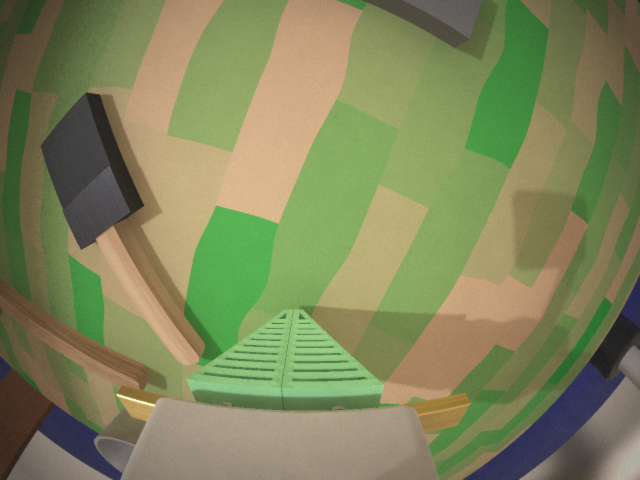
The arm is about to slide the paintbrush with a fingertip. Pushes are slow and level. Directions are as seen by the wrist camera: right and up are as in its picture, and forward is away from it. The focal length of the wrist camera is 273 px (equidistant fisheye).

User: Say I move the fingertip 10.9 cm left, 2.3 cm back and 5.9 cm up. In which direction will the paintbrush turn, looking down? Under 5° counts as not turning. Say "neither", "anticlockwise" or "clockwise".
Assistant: neither
